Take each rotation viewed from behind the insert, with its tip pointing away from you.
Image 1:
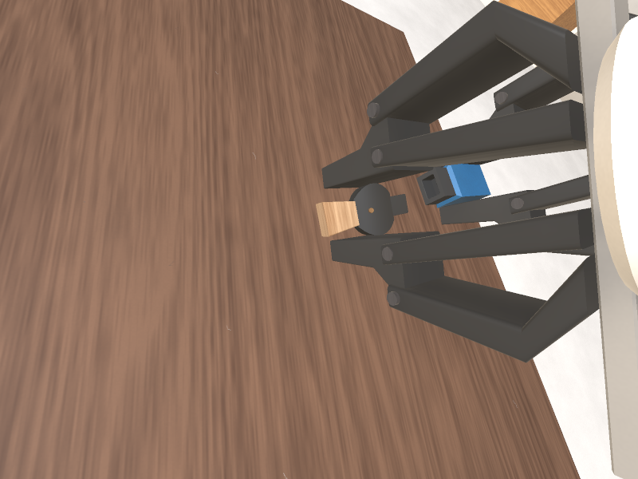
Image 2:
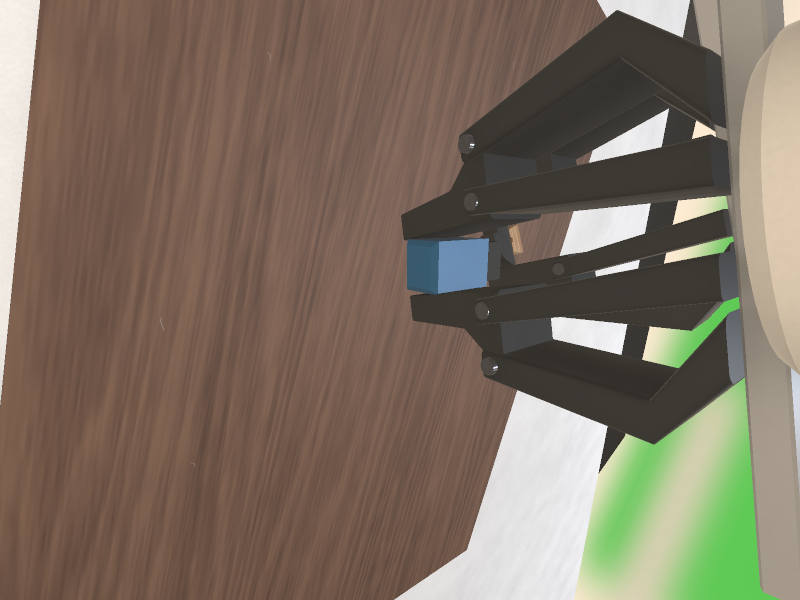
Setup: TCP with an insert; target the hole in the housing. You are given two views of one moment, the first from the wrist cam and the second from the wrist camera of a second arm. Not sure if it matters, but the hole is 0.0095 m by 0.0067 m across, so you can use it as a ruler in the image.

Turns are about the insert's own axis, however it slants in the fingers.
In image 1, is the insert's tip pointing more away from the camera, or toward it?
Away

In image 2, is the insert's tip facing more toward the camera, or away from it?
Toward
